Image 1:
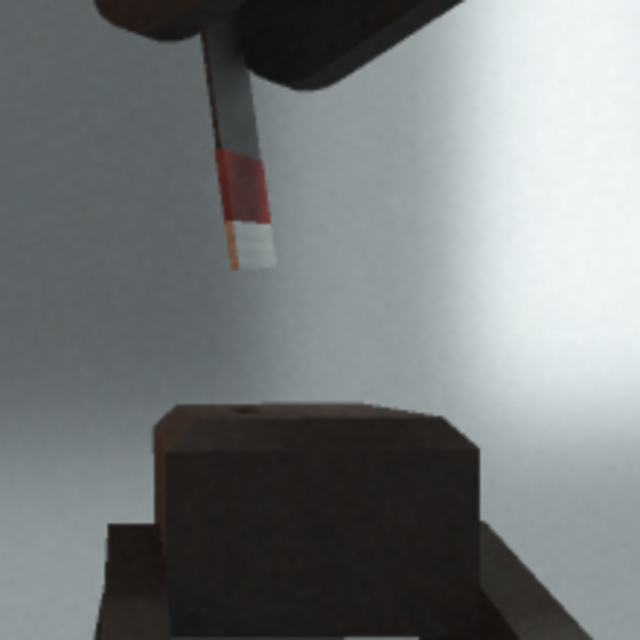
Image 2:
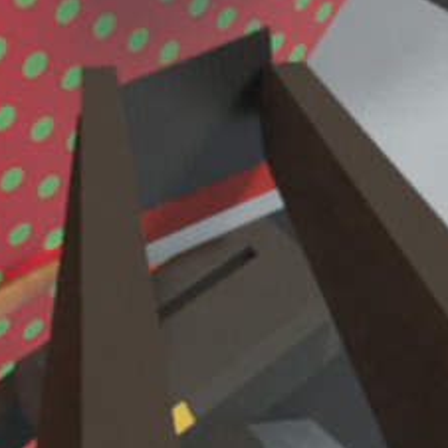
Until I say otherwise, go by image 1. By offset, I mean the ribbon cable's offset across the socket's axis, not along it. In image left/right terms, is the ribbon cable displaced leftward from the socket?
No
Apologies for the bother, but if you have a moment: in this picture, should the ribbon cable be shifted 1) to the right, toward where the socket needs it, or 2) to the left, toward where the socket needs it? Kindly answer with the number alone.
2
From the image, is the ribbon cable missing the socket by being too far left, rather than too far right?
No
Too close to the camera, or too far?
Too far.
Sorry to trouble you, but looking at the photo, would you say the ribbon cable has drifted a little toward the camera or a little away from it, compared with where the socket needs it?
away
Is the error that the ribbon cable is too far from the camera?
Yes
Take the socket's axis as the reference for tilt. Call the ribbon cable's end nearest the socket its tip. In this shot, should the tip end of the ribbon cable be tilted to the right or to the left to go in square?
It should be tilted to the left.
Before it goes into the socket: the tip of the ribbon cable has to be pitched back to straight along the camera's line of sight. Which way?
Toward the lens
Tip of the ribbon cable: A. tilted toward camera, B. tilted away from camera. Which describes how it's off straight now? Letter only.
B
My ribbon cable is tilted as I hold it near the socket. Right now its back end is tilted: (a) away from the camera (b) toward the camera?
b
